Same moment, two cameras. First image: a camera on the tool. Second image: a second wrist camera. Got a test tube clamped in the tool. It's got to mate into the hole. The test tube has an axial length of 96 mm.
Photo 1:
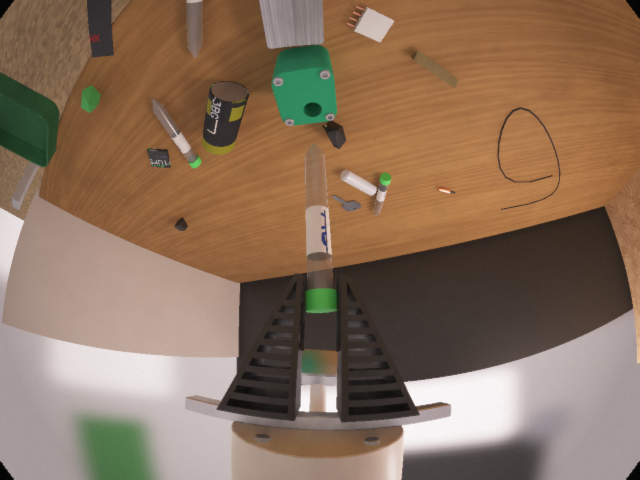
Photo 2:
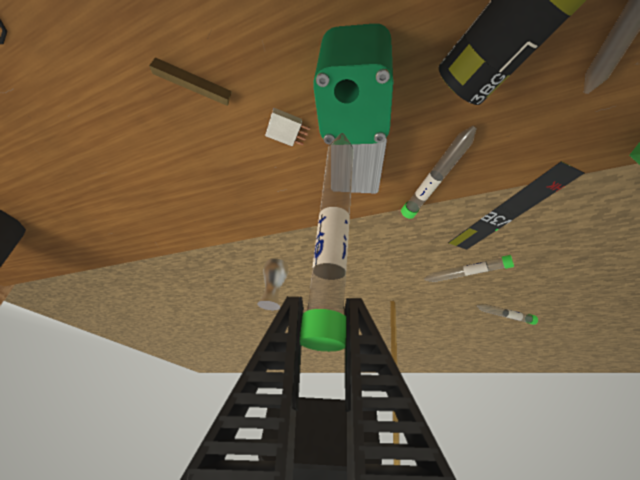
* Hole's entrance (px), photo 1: (312, 109)
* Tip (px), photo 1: (314, 145)
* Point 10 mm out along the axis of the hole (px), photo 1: (313, 118)
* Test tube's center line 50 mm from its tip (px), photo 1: (317, 215)
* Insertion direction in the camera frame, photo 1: [-0.04, -0.91, 0.40]
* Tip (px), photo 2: (342, 135)
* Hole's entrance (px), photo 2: (346, 91)
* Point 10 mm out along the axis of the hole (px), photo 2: (345, 102)
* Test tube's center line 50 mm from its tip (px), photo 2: (333, 222)
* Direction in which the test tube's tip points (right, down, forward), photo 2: [0.10, -0.84, 0.54]
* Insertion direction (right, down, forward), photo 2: [0.10, -0.83, 0.54]
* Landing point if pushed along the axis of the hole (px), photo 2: (346, 90)
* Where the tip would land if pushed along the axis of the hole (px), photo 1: (312, 110)
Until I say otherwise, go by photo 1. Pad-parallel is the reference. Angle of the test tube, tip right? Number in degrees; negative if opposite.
-4
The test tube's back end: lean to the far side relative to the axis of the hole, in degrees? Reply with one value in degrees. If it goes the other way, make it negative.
0
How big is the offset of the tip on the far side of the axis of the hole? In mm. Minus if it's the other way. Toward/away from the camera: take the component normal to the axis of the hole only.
0.7
